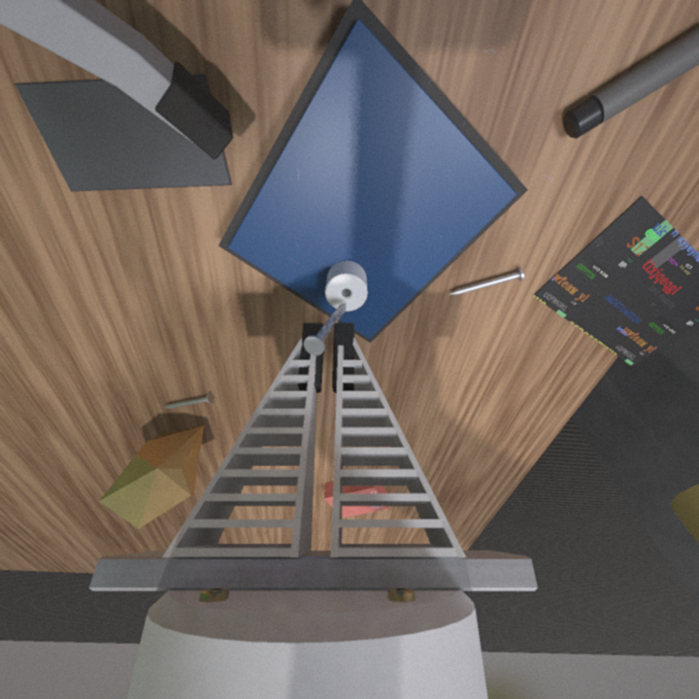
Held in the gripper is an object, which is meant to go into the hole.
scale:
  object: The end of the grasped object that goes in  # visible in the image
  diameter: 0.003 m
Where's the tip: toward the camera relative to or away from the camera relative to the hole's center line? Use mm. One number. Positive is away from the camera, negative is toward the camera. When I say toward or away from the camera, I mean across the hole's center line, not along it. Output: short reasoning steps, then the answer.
Tip at [345, 303], hole at [346, 293]
Gap along the axis ≈ 1.6 mm
Pushed straight in, it lands at [345, 301]
Its miss has a component of 7.3 px away from the camera
Scale that way ≈ 2.27 px/mm
Offset = 7.3 / 2.27 = 3.2 mm
So: 3.2
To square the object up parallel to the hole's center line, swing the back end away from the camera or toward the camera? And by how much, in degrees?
6 deg away
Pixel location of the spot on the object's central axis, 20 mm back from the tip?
[328, 326]
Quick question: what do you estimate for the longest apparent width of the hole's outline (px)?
10
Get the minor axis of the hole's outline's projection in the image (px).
9
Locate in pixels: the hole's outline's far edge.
[346, 298]
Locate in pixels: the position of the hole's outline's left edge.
[341, 293]
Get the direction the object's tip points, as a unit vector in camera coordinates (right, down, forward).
[0.28, -0.50, 0.82]
